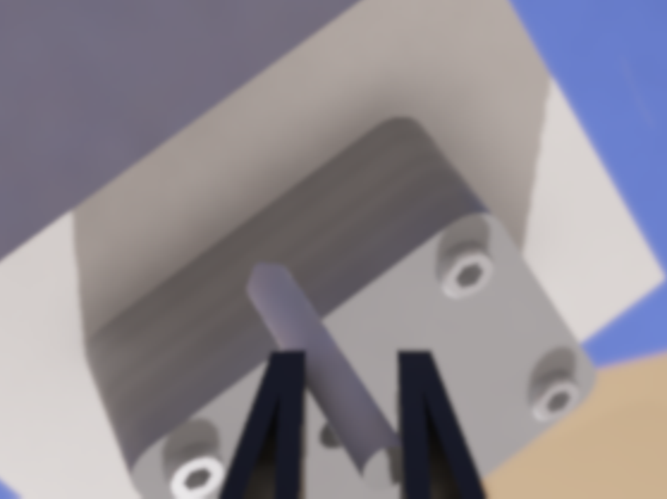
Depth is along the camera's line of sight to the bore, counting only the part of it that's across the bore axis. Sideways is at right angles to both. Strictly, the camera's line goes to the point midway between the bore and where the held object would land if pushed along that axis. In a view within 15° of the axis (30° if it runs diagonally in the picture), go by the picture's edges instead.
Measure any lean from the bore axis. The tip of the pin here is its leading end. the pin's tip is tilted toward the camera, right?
no
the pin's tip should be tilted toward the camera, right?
yes
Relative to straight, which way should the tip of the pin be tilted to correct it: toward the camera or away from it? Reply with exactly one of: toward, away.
toward
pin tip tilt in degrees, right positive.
-2
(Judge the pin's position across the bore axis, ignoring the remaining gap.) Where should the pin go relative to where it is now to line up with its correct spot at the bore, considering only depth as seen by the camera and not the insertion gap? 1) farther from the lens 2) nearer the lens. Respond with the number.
1
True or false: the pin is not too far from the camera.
True
